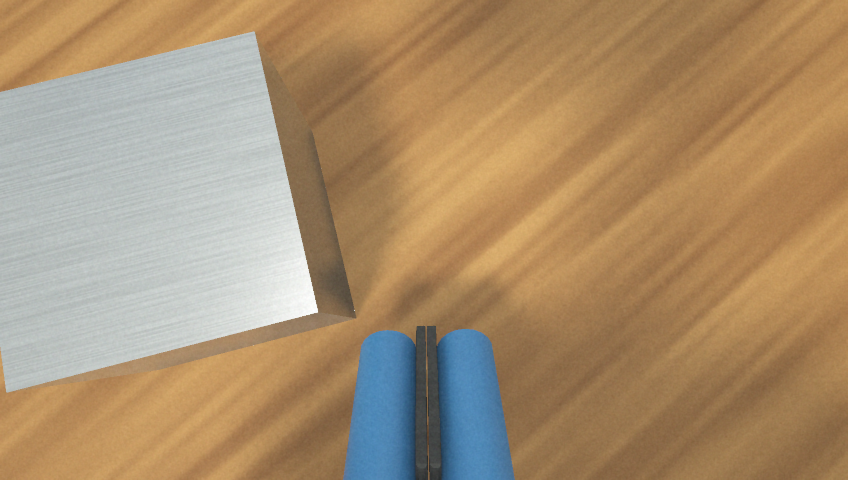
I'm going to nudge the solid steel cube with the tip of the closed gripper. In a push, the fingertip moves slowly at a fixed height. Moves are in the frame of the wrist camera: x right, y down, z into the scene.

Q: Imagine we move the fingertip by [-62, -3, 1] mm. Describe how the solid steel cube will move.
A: It slides, and turns clockwise by about 15° (seen from above).

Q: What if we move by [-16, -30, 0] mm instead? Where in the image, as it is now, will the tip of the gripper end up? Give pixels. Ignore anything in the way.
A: [330, 202]

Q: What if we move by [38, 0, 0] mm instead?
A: [651, 379]

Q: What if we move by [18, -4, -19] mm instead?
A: [560, 386]

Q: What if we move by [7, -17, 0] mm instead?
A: [468, 276]

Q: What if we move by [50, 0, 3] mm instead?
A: [716, 374]

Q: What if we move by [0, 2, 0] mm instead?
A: [427, 389]
